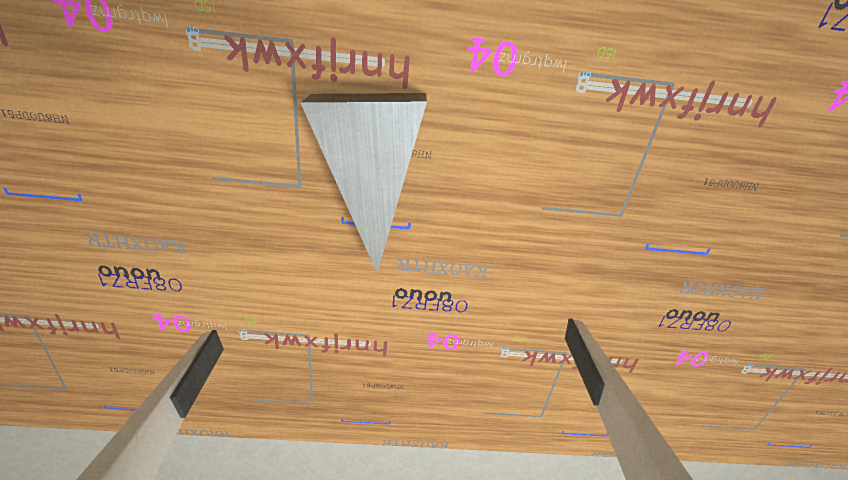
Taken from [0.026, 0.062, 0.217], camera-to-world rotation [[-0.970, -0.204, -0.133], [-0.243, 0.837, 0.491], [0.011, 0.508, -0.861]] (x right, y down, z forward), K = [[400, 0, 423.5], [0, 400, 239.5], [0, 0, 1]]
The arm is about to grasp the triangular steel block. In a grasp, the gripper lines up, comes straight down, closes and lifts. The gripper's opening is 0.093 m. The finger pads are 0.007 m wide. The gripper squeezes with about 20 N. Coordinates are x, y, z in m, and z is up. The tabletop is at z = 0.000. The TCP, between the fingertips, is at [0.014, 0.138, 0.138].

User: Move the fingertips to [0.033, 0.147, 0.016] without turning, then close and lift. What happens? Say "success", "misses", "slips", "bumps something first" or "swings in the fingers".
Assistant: success
